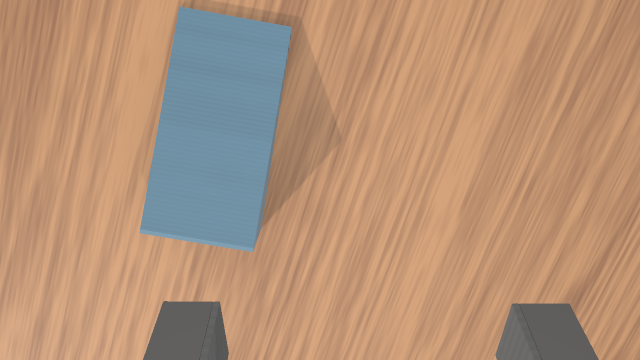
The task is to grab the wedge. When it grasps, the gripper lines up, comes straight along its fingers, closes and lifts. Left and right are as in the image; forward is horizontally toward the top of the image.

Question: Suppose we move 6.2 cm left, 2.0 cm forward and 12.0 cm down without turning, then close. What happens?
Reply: It's held firmly, and lifts cleanly.

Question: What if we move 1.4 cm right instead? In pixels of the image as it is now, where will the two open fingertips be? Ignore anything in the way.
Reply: [279, 328] and [557, 329]

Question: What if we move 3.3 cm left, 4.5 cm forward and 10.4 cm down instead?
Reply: [191, 105] and [352, 105]

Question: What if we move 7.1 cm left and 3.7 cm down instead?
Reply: [31, 265] and [245, 266]

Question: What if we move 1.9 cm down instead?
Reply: [237, 291] and [479, 293]

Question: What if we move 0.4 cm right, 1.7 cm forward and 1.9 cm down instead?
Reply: [249, 236] and [499, 237]

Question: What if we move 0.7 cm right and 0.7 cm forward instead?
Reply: [253, 303] and [535, 305]

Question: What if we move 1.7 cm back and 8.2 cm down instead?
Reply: [265, 256] and [430, 257]
